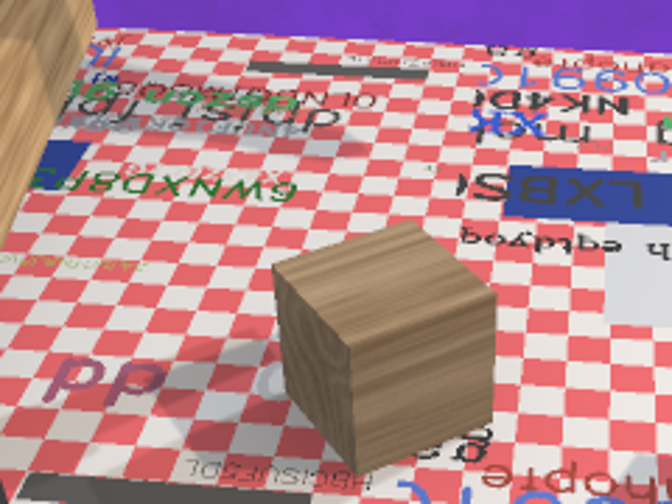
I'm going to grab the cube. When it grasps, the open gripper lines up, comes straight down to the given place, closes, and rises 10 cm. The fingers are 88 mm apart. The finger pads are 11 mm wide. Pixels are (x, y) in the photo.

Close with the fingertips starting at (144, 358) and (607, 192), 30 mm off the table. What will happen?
The fingers miss it, and close on air.
